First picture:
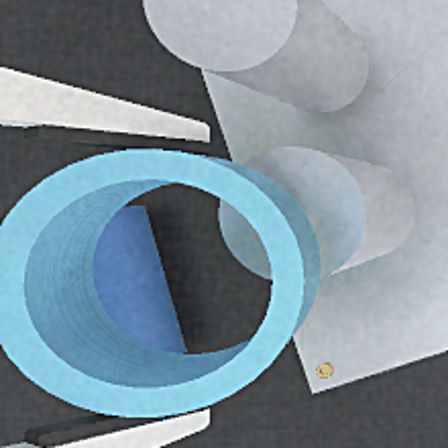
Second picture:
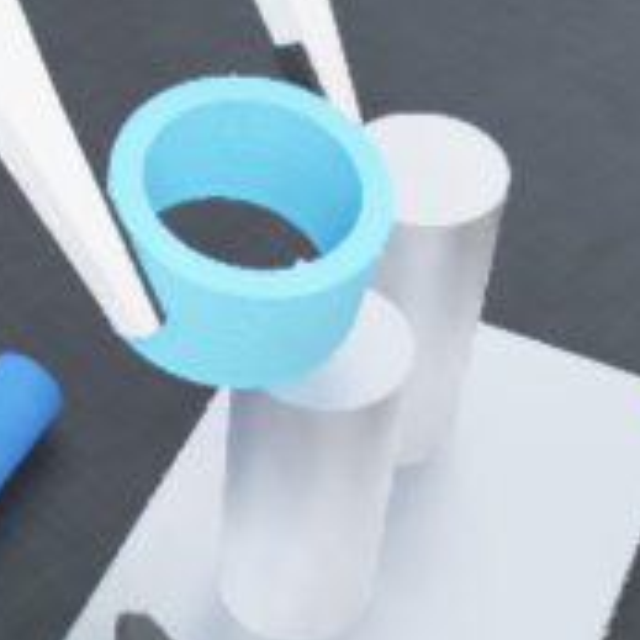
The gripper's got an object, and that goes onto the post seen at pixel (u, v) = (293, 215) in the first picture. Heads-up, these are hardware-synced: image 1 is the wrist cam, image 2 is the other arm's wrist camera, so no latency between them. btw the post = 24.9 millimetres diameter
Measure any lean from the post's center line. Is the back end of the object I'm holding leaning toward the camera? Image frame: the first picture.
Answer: Yes.

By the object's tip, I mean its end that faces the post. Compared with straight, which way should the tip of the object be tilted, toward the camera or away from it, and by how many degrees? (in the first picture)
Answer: Toward the camera, 9°

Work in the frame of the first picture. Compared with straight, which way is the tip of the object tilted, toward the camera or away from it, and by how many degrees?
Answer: Away from the camera, 9°

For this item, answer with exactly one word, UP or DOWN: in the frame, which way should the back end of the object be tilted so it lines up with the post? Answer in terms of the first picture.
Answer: UP

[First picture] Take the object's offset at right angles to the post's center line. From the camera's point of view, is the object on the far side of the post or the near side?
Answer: The far side

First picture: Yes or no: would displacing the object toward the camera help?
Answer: Yes

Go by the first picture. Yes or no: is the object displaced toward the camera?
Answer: No

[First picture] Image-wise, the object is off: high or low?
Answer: Low
